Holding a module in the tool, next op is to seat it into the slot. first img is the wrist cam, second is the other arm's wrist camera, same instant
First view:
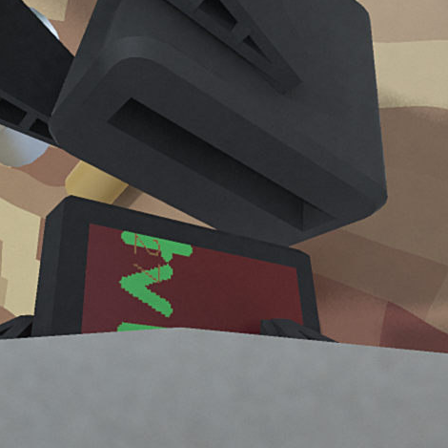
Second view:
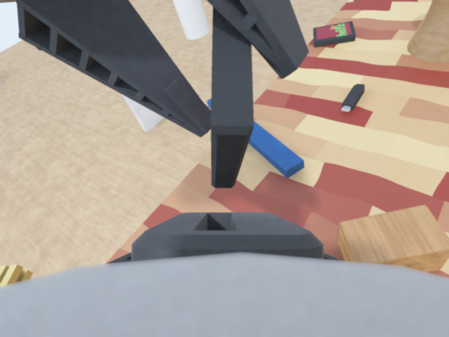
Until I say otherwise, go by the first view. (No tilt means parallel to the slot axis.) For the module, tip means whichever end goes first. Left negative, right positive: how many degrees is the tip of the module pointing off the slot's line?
-10°
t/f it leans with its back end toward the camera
false
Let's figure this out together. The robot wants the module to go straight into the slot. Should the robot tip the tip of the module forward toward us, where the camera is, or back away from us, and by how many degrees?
Back away from us, 7 degrees.
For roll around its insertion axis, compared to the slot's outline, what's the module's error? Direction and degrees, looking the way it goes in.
Counterclockwise 2°
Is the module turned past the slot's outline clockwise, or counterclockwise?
counterclockwise
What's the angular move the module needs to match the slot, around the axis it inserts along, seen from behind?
2 degrees clockwise
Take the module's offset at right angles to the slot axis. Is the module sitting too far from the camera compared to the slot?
No
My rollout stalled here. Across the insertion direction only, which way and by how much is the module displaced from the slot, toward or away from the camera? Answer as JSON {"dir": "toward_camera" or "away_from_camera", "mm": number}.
{"dir": "toward_camera", "mm": 1}
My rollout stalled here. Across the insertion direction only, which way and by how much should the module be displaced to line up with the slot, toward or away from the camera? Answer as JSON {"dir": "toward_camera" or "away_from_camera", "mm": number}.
{"dir": "away_from_camera", "mm": 1}
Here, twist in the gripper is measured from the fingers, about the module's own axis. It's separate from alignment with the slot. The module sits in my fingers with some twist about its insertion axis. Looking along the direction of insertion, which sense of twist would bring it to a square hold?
Counterclockwise
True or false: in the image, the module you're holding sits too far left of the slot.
True
